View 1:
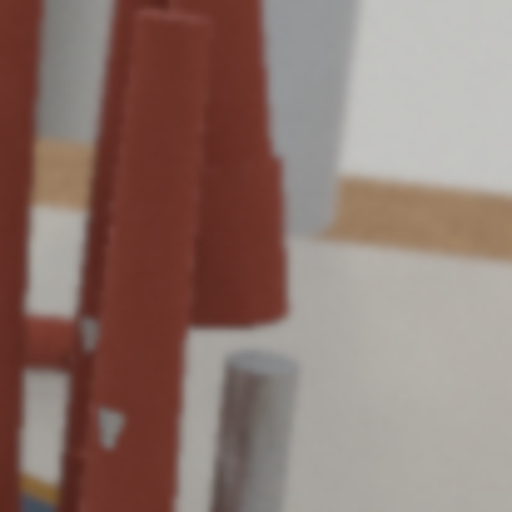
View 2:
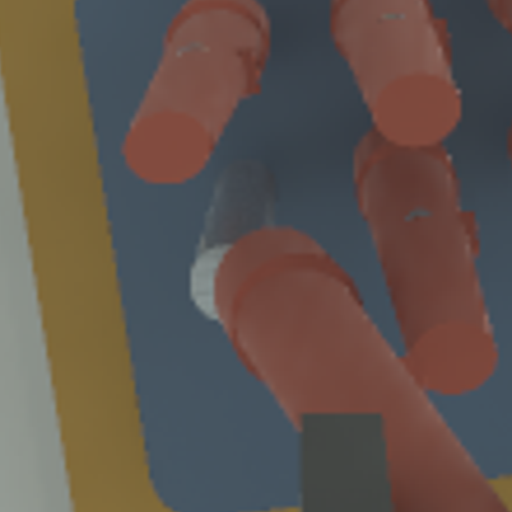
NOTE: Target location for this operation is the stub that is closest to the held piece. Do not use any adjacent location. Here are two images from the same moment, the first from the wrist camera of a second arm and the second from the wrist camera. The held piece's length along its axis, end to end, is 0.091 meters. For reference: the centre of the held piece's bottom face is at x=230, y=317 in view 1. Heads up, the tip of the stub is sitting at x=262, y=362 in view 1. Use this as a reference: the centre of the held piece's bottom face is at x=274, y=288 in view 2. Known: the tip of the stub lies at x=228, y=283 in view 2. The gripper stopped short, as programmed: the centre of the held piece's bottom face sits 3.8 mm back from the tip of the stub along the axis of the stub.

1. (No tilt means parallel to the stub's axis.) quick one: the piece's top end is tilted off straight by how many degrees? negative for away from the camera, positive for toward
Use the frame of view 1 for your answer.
-3°
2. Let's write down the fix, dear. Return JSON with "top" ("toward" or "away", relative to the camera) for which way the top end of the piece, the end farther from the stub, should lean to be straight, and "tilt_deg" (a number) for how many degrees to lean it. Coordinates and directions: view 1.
{"top": "toward", "tilt_deg": 3}
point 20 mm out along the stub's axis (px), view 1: x=282, y=183
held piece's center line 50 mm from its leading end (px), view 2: x=355, y=404
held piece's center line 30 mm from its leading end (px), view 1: x=217, y=45
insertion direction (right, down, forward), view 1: [-0.12, 0.97, 0.19]
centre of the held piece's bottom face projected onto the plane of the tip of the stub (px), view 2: x=275, y=280
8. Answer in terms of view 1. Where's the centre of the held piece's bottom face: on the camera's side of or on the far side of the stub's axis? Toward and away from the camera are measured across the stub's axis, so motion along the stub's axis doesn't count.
far side
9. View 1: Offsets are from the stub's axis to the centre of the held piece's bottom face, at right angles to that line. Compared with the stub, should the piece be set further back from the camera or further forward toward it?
Further forward
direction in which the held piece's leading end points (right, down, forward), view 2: [-0.13, -0.01, 0.99]
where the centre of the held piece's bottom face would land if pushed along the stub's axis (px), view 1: x=227, y=349
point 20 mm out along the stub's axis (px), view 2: x=218, y=335
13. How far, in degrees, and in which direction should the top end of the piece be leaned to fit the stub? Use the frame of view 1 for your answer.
9° to the right
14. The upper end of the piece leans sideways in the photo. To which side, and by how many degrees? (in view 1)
Left, 9°
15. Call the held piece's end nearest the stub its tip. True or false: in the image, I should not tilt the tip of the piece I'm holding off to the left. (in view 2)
True
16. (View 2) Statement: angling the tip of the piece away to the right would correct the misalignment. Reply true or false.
true
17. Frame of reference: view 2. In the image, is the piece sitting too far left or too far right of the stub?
Right
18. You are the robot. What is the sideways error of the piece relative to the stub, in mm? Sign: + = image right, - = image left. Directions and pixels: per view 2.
+5 mm
